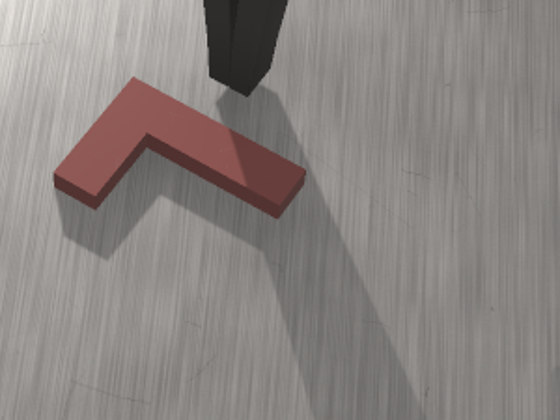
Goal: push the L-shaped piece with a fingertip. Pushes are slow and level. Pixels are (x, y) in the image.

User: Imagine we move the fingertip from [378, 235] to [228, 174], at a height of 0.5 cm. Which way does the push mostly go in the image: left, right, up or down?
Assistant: left

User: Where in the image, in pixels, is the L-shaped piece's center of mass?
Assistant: [172, 150]

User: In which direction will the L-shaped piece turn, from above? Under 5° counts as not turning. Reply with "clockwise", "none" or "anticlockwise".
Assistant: none
